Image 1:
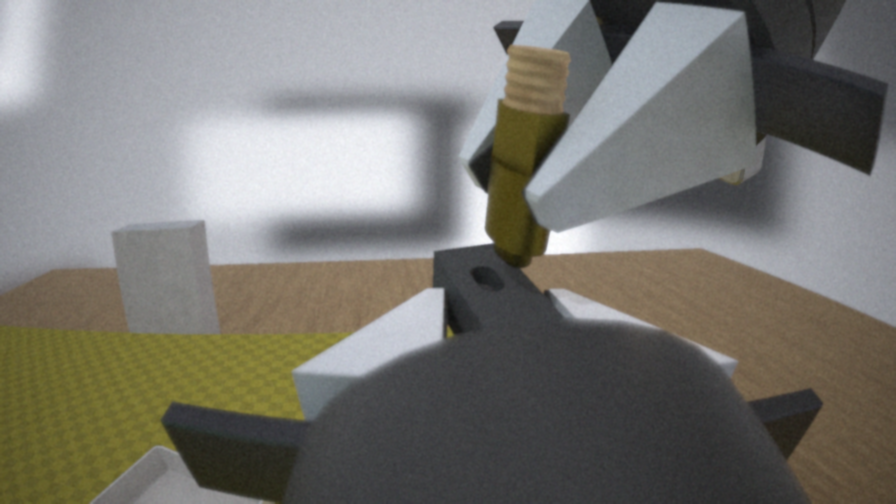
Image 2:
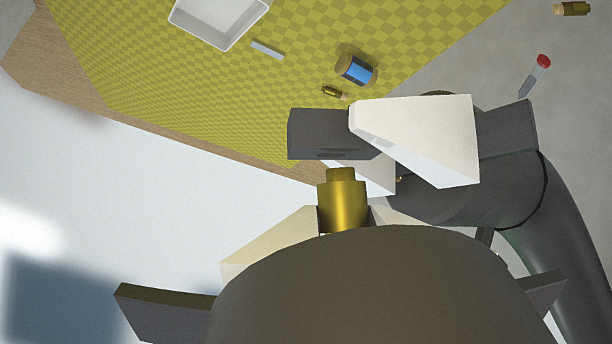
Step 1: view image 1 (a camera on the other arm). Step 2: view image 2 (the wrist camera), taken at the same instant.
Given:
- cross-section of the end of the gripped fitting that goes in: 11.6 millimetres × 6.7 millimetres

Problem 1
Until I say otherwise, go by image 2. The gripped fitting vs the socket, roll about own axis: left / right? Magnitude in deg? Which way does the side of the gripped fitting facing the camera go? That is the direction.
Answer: 8° left
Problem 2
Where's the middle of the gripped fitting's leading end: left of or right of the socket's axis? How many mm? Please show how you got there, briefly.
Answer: Tip at [339, 168], socket at [330, 155]
Gap along the axis ≈ 6.8 mm
Pushed straight in, it lands at [339, 152]
Its miss has a component of 8.3 px right
Scale that way ≈ 2.48 px/mm
Offset = 8.3 / 2.48 = 3.3 mm
Final answer: 3.3 mm right
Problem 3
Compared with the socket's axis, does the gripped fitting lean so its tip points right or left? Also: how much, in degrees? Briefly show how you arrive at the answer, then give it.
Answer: Tip at [339, 168]
20 mm back along its center line: [344, 220]
If it were straight, that would be at [342, 220]
The difference has a component of 1.9 px right
At about 2.61 px/mm, that's 1.9 / 2.61 = 0.7 mm
Its back end leans asin(0.7 / 20) = 2° that way, so its tip points left
Final answer: 2° left
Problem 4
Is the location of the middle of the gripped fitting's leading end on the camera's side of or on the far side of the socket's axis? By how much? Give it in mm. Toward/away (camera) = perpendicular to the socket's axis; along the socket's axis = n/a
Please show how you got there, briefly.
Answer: Image 2: tip at [339, 168], socket at [330, 155]
Image 1: tip at [512, 256], socket at [487, 278]
Let g be the gap along the axis, d the offset away from image 2's camera, and s the offset to the right in image 2
s ≈ 3.4 mm
In image 2 it looks 5.5 mm out along the axis: 0.97 g + 0.24 d = 5.5
In image 1 it looks 5.6 mm across the axis (right is positive): -0.74 d + 0.67 s = 5.6
Solving: g = 6.8 mm, d = -4.5 mm
Final answer: 4.5 mm to the camera's side
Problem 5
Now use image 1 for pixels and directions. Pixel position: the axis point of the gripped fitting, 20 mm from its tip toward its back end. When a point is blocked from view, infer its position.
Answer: [523, 181]
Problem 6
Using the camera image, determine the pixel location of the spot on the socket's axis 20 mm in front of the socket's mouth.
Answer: [494, 206]
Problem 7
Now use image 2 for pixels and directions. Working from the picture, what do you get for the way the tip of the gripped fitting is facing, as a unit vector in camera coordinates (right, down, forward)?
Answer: [-0.06, -0.98, 0.18]
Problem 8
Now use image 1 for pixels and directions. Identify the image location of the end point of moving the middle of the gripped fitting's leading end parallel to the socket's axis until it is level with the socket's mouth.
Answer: [508, 279]
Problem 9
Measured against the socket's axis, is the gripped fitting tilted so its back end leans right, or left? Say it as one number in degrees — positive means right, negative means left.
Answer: 1
